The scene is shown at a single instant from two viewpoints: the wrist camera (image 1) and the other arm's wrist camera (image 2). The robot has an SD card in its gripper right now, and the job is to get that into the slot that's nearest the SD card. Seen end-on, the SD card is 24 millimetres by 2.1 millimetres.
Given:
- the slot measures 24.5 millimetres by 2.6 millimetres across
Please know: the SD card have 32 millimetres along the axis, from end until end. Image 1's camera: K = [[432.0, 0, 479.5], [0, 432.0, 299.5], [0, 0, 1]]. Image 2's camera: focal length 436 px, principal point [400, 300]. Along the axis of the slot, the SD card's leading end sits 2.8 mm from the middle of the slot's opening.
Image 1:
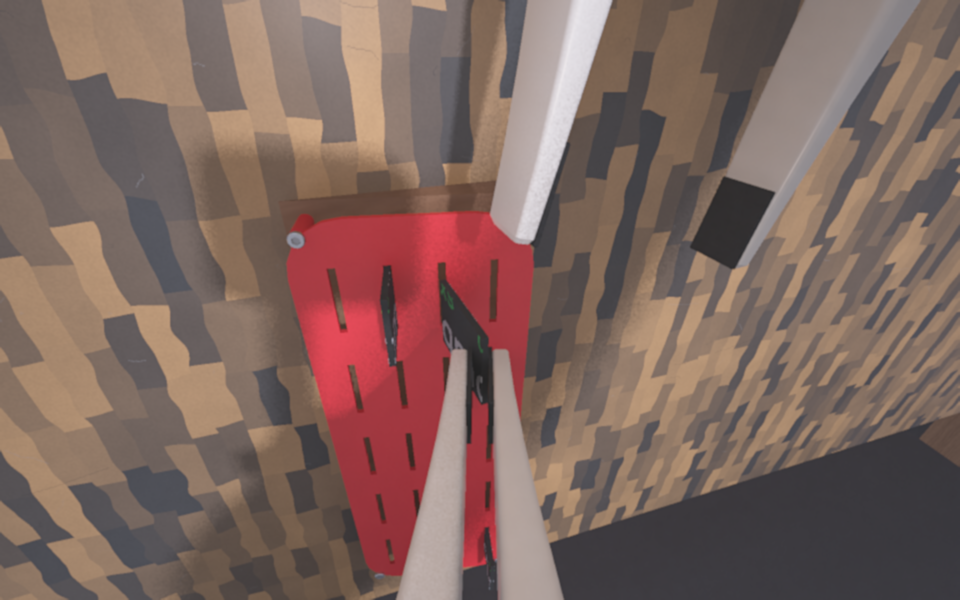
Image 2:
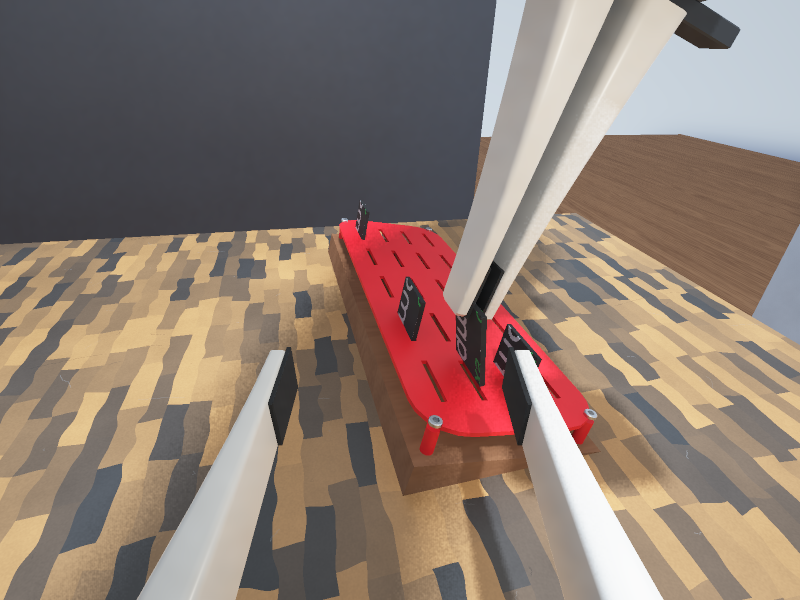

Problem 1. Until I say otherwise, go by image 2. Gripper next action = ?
Tilt the SD card's rear end 14° right and 10° away from the camera, pivoting on its leading end. Shift the SD card 2.5 mm right and 3.5 mm toward the camera. Then slide it straight in.
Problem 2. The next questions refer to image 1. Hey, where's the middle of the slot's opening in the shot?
[443, 295]
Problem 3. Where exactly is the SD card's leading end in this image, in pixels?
[444, 311]
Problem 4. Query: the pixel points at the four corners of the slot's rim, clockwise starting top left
[437, 262], [445, 262], [448, 325], [440, 325]
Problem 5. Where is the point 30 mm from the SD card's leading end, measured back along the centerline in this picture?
[482, 368]
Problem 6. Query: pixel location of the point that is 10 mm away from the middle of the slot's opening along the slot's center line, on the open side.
[445, 312]
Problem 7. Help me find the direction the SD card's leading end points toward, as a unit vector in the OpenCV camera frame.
[-0.41, -0.51, 0.76]
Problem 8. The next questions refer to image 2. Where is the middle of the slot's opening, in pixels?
[472, 379]
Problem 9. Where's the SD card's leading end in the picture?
[469, 367]
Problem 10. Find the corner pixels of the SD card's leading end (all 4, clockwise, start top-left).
[456, 350], [460, 349], [484, 385], [479, 387]
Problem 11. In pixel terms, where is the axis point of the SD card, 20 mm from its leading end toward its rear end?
[470, 326]
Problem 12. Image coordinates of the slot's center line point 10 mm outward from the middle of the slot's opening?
[479, 359]
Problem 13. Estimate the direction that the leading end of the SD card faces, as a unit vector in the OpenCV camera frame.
[0.08, 0.85, 0.53]
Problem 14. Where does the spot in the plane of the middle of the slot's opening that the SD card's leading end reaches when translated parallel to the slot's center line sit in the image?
[467, 372]
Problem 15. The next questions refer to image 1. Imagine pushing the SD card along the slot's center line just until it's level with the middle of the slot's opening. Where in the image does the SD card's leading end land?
[443, 306]
